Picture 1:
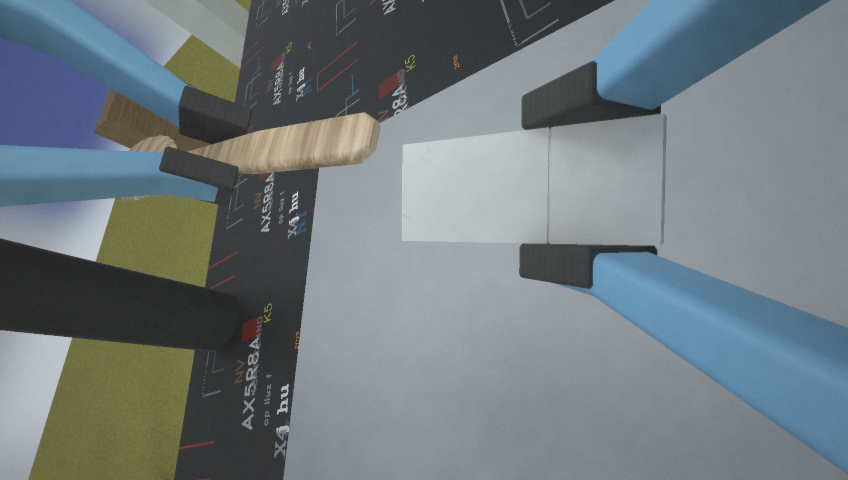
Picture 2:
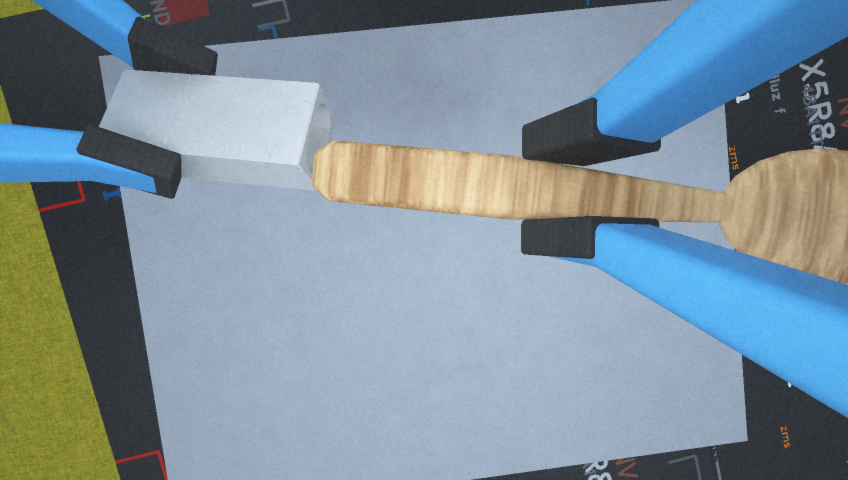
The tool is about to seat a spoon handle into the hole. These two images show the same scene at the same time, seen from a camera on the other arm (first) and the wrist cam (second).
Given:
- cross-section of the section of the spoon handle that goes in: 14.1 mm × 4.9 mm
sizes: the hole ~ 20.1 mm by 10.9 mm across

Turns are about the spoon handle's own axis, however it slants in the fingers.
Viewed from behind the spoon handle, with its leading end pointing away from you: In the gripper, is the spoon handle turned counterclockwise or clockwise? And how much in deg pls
0°
